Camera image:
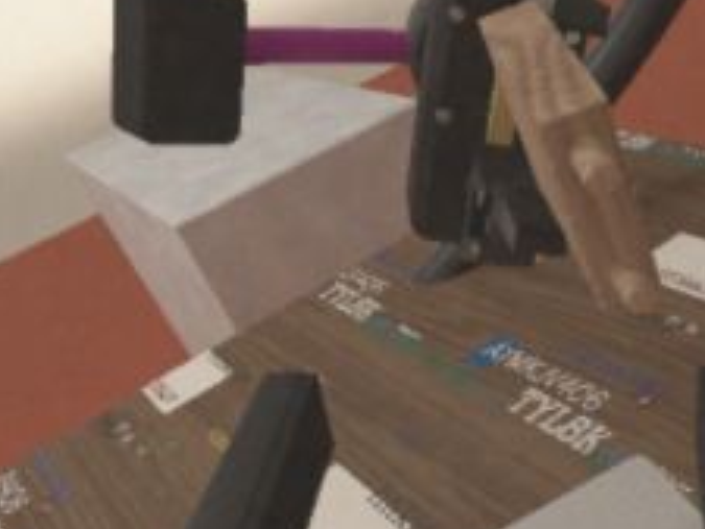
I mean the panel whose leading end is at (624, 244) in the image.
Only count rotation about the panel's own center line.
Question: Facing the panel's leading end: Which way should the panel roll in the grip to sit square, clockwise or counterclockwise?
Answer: Clockwise
